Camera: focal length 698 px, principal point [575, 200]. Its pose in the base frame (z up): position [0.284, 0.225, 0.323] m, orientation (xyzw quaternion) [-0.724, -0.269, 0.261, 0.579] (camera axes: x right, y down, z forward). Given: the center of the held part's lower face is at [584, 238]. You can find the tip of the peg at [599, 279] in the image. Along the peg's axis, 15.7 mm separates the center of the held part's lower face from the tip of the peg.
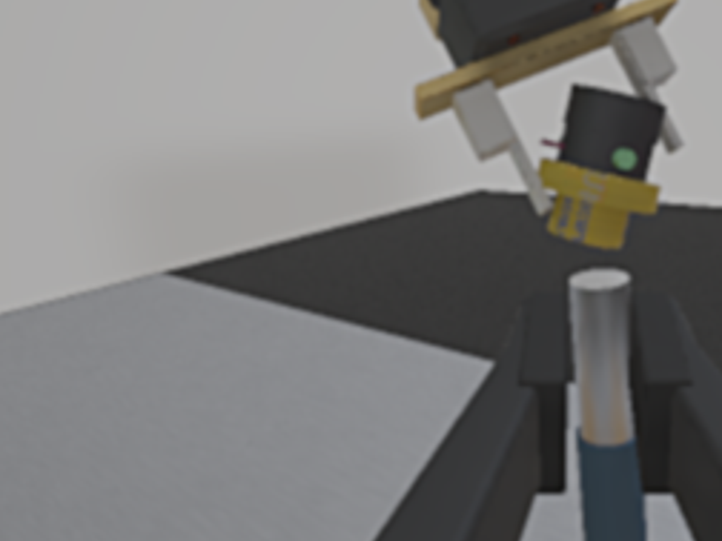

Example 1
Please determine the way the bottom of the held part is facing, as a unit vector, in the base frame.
[-0.14, -0.28, -0.95]
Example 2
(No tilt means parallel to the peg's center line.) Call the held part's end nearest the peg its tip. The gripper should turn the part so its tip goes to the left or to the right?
So the tip goes to the right.
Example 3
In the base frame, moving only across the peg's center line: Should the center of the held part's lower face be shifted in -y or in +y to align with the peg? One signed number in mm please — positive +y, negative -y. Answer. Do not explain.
+1.6
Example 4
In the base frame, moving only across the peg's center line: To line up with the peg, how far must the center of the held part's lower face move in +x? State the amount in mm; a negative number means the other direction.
+4.6
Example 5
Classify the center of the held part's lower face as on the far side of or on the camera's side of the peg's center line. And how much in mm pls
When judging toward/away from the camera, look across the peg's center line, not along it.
Unclear from this view: probably between 9.0 mm to the camera's side and 6.0 mm to the far side. I'd look again from closer, or from another side.
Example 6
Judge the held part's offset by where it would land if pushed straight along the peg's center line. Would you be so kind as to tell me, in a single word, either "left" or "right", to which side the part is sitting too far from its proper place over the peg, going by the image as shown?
left
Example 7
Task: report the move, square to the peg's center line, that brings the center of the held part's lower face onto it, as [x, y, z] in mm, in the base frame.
[4.6, 1.6, 0.0]
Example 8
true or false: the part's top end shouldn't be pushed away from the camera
true
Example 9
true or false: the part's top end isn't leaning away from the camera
false
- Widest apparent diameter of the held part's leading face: 75 px
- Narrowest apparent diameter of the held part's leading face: 10 px
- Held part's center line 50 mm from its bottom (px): [616, 106]
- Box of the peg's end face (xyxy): [569, 270, 629, 288]
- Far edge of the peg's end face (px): [598, 270]
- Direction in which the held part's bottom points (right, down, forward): [-0.23, 0.97, 0.08]
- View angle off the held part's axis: 82.5°
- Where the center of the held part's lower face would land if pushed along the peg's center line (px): [587, 278]
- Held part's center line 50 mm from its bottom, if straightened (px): [575, 103]
